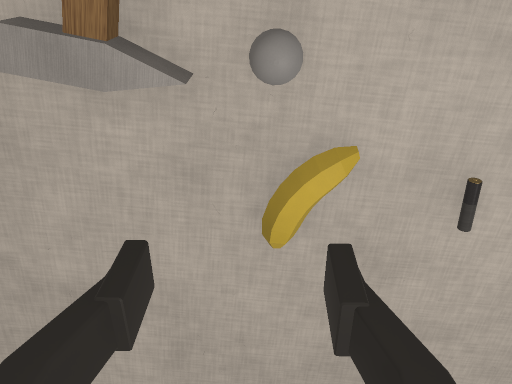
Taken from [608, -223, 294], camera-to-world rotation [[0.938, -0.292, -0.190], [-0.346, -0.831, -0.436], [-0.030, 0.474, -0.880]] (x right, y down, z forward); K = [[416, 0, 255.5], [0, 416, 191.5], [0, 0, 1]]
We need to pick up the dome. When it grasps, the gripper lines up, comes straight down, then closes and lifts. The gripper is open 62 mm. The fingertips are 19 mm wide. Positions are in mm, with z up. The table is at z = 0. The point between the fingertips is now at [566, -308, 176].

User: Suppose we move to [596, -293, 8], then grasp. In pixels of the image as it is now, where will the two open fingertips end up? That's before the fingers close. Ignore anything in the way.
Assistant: [242, 83] and [333, 84]

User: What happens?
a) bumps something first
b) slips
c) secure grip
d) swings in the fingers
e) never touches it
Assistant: b

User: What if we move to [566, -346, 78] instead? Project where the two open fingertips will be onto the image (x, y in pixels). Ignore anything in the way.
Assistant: [221, 211] and [324, 212]

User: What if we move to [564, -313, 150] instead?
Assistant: [167, 236] and [316, 238]

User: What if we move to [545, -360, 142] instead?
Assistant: [180, 312] and [306, 315]

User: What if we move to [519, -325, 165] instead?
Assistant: [78, 308] and [224, 311]

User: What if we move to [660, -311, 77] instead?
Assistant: [360, 106] and [479, 107]

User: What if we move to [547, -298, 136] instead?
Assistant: [127, 201] and [268, 203]

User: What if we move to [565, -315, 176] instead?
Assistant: [158, 279] and [328, 282]
